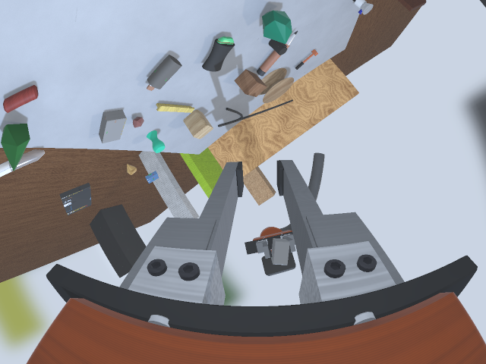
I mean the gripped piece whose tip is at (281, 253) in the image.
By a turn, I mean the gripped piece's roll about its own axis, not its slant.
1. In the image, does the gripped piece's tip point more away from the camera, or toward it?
Toward

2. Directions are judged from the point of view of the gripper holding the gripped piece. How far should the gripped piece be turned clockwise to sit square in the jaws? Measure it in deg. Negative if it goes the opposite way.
18

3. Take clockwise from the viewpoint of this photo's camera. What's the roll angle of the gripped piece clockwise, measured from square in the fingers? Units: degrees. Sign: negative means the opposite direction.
18
